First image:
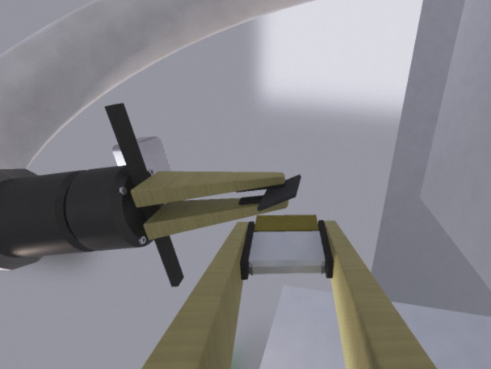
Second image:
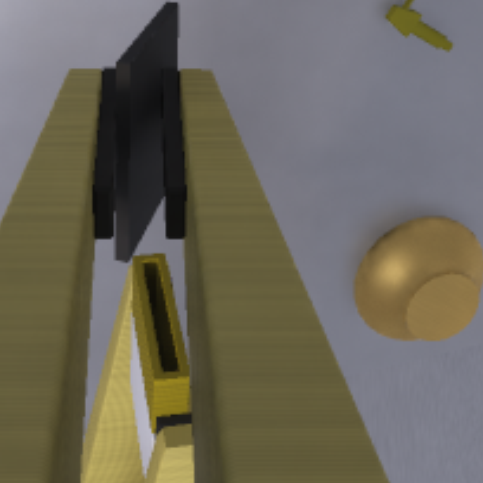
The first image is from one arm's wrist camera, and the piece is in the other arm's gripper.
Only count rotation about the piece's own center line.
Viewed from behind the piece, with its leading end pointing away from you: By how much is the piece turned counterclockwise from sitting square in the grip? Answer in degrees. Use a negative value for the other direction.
-18
